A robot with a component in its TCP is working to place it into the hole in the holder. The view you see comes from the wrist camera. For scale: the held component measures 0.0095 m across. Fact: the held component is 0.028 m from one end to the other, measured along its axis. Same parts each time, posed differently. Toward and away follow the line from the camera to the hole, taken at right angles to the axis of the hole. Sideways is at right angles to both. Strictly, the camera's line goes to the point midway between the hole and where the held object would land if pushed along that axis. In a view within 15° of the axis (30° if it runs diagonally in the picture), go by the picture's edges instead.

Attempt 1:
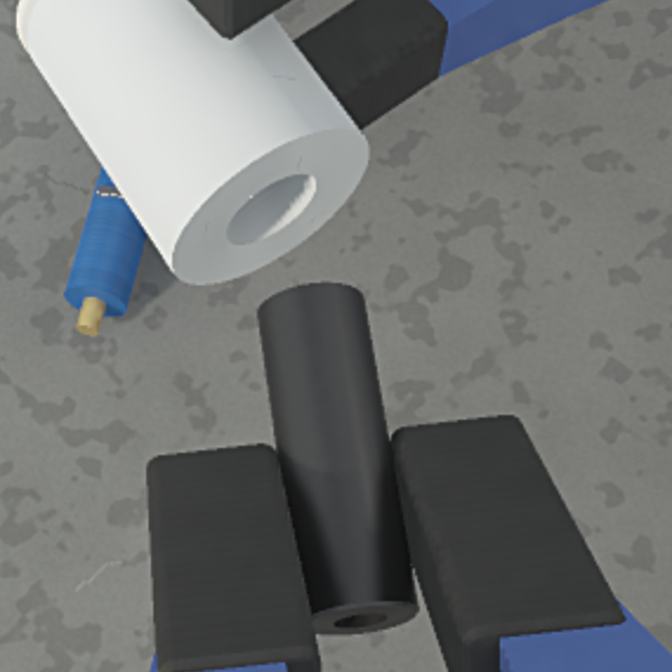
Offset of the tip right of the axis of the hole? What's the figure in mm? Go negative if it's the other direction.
-2.1

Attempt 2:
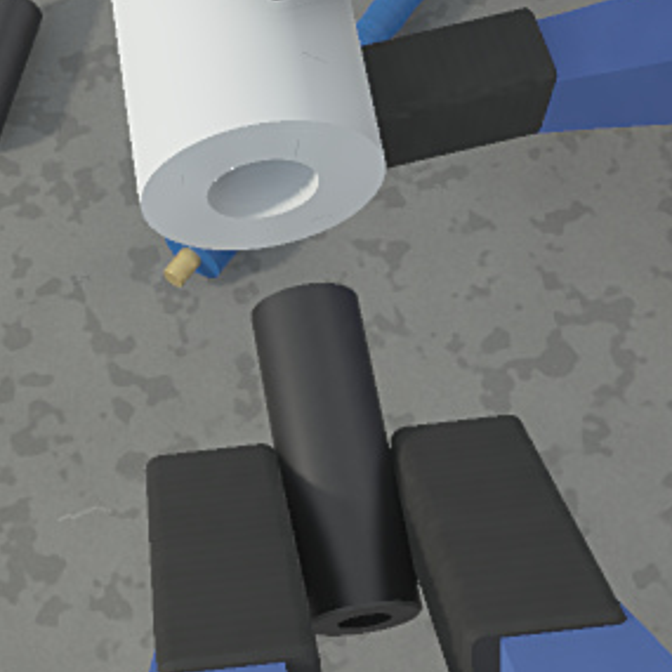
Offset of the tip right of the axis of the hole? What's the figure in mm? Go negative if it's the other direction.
+1.7
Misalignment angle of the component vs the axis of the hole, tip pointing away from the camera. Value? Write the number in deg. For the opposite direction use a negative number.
0

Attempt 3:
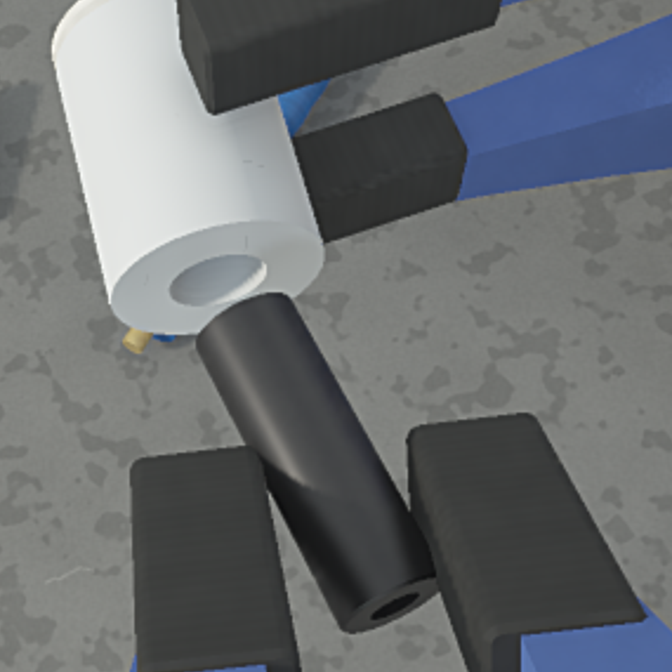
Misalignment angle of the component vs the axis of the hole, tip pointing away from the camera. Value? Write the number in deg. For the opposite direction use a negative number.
0

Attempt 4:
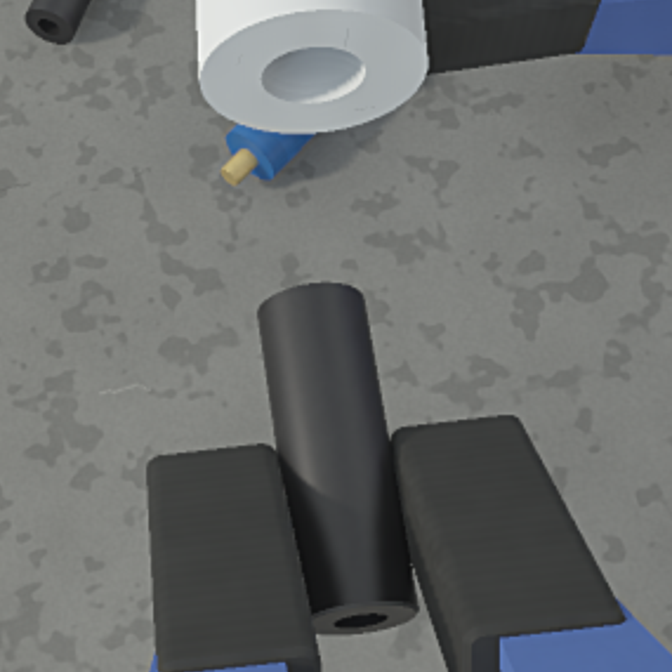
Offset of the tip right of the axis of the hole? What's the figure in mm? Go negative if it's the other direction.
-1.6
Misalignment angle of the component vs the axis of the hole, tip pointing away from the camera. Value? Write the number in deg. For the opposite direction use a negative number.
+3

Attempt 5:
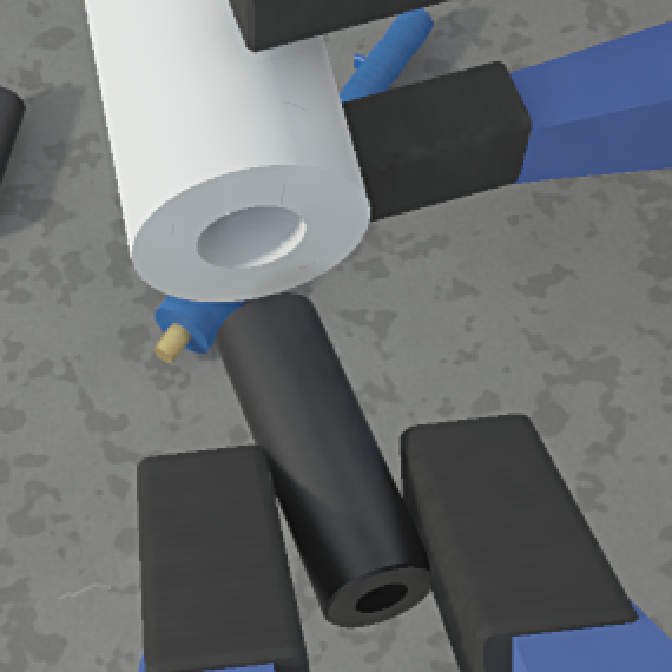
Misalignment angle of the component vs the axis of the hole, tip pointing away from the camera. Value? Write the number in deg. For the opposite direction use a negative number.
+7

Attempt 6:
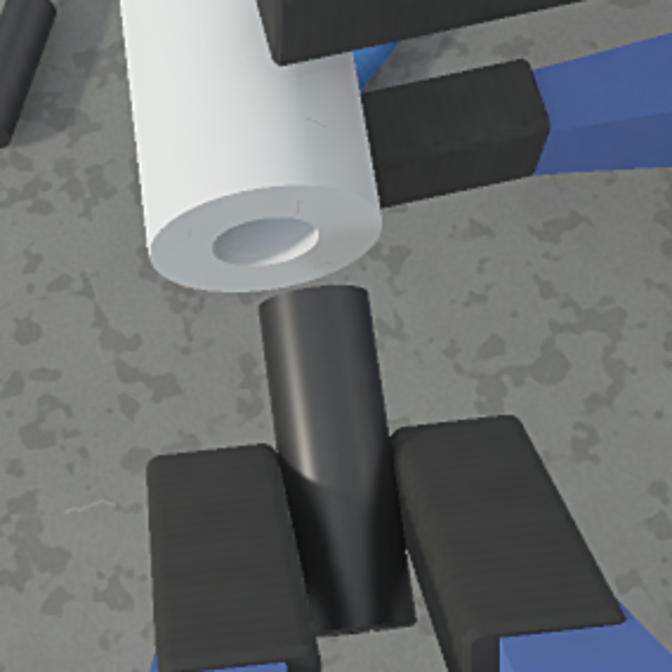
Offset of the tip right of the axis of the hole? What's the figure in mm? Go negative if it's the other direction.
+3.4
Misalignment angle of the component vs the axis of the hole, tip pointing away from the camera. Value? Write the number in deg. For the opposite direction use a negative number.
-9

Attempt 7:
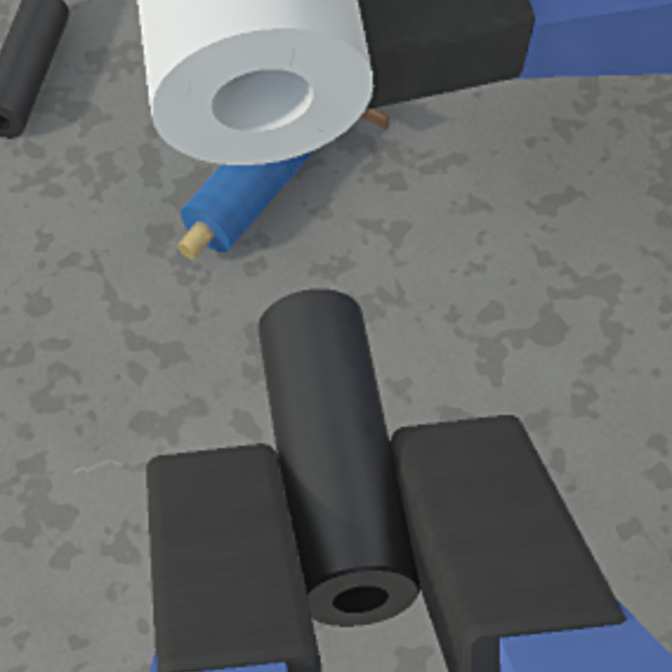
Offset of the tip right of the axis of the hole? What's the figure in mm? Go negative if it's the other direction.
+1.1
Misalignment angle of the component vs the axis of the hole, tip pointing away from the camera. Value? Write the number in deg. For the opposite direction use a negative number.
+11
